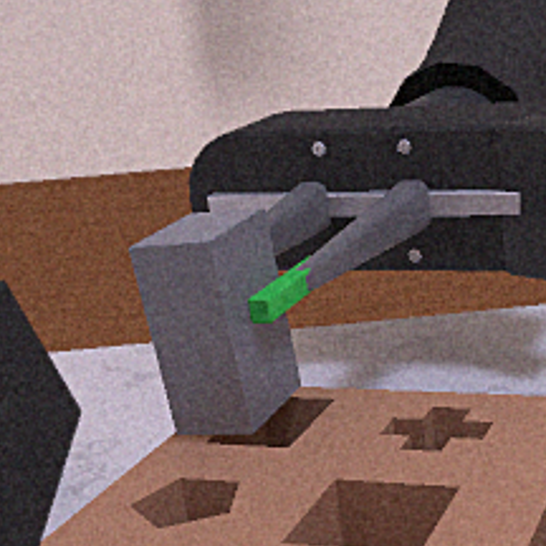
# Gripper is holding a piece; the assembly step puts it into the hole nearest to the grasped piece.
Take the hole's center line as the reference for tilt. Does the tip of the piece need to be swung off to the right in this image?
No.

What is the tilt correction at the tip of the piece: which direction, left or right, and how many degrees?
Left, 4°

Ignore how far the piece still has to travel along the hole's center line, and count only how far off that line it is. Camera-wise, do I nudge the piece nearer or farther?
nearer

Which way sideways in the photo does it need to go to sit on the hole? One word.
right

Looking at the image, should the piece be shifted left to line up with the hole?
No
